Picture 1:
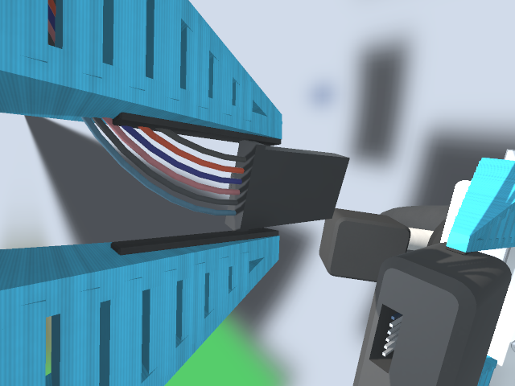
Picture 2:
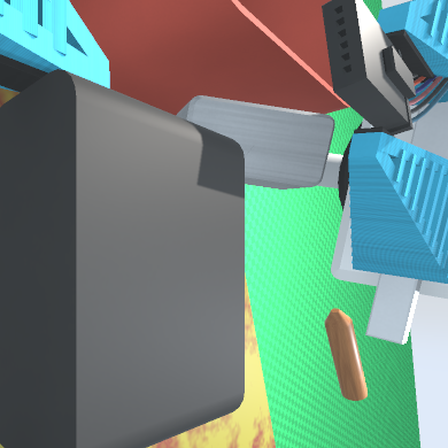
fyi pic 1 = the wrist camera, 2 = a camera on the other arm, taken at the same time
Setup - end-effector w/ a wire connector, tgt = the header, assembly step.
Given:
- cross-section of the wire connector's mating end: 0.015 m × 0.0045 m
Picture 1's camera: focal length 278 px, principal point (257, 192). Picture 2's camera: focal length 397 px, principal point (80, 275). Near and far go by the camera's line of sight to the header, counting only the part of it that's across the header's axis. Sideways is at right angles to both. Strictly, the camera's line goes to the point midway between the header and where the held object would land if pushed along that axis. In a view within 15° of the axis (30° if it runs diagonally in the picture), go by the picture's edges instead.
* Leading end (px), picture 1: (333, 186)
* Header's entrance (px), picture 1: (385, 338)
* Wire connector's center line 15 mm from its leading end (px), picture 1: (289, 186)
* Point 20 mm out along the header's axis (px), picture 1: (335, 371)
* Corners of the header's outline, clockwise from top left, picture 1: (382, 303), (403, 315), (388, 373), (369, 359)
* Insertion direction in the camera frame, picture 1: [0.78, 0.00, 0.63]
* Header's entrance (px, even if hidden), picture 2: (218, 259)
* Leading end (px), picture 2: (342, 39)
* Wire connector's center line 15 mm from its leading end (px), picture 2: (372, 73)
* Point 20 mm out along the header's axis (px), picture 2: (272, 261)
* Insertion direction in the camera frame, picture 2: [-0.77, 0.00, -0.63]
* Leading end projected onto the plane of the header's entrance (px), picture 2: (317, 12)
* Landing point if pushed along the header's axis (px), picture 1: (357, 186)

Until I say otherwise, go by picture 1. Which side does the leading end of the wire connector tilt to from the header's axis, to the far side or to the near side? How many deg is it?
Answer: 1 degree to the near side

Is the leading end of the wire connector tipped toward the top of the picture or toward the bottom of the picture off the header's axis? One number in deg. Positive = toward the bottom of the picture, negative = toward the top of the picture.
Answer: -1

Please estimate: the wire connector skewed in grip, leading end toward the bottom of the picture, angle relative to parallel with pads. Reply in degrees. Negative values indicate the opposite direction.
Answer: -1

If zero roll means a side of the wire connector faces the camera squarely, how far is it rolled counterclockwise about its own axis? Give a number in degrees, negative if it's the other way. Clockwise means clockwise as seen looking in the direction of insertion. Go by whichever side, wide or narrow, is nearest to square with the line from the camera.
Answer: -19

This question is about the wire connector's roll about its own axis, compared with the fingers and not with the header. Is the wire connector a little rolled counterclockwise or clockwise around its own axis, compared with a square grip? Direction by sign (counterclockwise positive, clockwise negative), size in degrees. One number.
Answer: -18

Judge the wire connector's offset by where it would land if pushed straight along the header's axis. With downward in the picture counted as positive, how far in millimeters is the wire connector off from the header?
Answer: -36.6 mm

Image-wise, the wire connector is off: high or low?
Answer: High

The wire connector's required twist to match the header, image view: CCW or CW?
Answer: CCW

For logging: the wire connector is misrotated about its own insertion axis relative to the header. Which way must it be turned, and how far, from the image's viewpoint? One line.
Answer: counterclockwise 7 degrees
